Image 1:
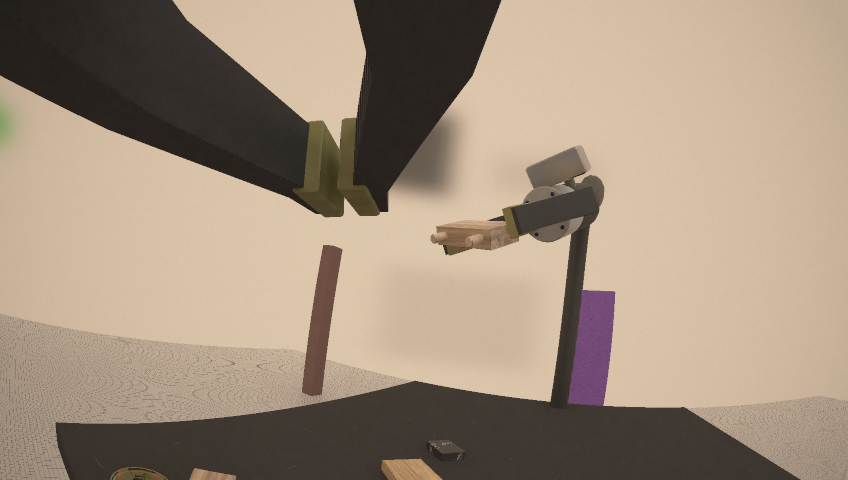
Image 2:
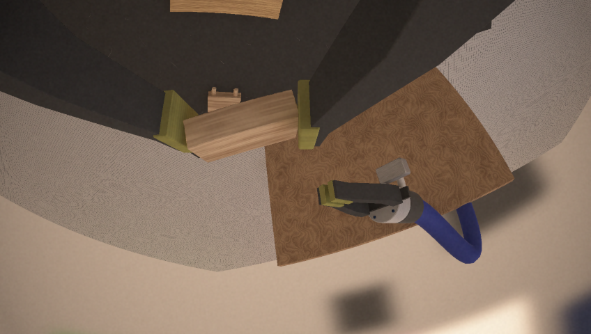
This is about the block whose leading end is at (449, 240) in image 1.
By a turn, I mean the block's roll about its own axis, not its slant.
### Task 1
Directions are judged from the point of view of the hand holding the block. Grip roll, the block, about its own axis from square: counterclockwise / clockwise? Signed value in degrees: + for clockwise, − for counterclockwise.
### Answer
-16
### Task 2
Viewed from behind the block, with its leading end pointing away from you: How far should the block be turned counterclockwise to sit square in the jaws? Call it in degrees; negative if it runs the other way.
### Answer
-16
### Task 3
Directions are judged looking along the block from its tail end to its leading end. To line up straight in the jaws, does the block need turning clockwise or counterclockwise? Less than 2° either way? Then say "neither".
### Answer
clockwise
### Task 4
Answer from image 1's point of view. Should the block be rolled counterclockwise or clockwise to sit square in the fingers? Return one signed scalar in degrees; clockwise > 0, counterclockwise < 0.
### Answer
-16
